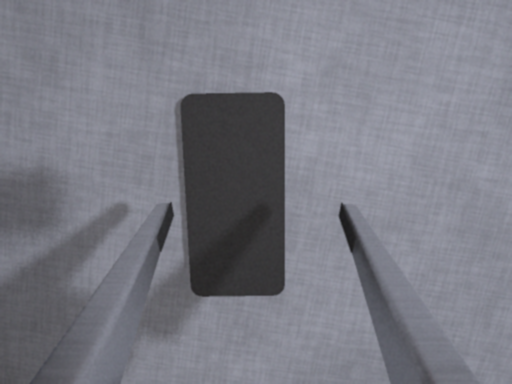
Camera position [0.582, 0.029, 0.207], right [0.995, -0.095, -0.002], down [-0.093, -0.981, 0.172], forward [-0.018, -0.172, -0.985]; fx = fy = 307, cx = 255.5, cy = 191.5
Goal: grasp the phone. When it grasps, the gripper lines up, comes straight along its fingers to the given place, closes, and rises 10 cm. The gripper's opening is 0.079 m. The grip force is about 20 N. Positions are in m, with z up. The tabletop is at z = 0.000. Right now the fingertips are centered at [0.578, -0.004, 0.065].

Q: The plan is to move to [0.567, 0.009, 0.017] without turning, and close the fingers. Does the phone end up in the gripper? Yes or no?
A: No

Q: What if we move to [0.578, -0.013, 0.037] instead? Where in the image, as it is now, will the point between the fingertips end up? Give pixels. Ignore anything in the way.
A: [256, 213]

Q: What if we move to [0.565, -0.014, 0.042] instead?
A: [233, 218]
